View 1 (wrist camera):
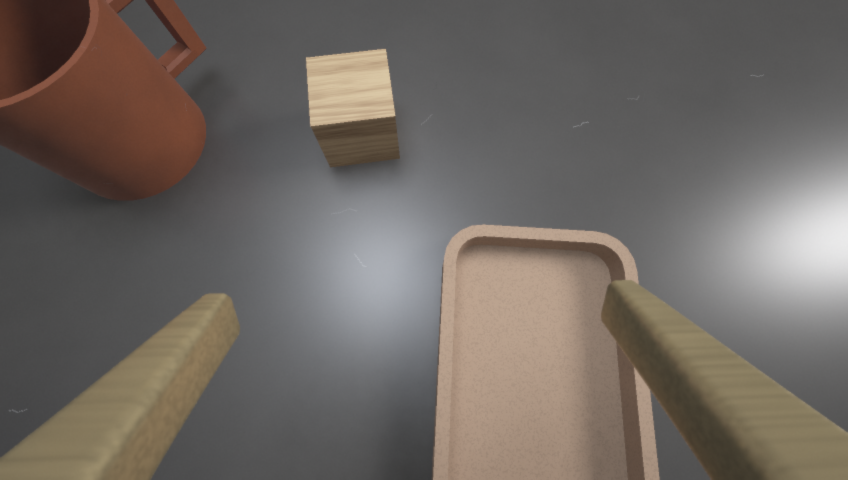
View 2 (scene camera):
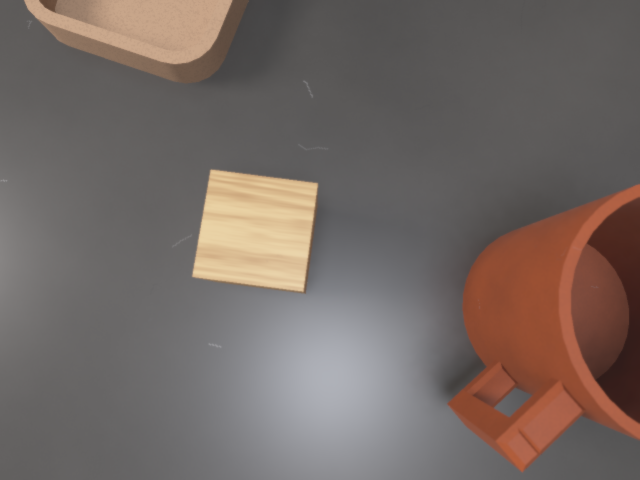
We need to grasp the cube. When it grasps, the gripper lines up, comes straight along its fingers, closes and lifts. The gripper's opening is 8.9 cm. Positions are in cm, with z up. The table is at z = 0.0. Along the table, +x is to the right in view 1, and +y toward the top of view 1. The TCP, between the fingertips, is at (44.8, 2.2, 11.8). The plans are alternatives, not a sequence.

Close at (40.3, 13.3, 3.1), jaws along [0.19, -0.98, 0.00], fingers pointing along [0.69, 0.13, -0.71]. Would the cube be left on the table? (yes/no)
no

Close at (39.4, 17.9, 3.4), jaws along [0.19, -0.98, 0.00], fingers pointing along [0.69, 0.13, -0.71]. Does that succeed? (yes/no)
no

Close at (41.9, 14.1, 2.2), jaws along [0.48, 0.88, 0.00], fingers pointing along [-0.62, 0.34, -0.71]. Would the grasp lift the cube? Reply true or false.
false

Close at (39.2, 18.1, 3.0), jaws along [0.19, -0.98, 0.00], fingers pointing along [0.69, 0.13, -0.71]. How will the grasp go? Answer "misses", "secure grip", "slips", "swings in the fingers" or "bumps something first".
bumps something first

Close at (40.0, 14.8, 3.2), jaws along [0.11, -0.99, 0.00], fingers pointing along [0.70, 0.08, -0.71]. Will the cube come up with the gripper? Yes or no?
Yes

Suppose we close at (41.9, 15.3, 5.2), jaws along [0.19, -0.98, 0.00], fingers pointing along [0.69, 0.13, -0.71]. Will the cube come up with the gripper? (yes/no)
no

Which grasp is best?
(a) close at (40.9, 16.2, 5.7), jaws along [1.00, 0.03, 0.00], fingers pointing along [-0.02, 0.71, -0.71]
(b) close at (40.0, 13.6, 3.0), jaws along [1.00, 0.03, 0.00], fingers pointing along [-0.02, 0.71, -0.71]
(b)

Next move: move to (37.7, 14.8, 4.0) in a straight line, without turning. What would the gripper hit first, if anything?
The cube

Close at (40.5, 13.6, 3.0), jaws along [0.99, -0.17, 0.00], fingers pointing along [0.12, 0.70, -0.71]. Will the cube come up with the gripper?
Yes

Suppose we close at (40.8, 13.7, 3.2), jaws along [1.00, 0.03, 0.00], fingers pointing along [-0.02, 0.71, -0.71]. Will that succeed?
Yes

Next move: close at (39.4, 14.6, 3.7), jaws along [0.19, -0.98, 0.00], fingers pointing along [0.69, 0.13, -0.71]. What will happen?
It's held firmly, and lifts cleanly.
